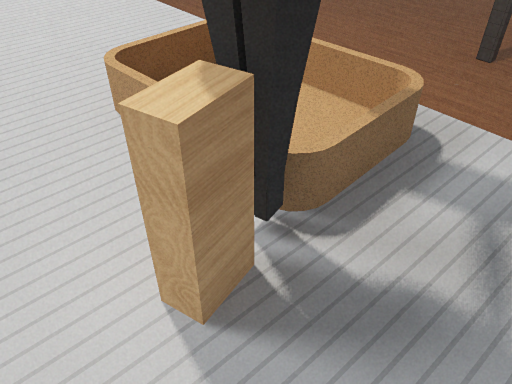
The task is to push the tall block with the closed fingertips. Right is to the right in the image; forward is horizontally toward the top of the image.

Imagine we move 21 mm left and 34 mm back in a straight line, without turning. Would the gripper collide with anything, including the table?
Yes.
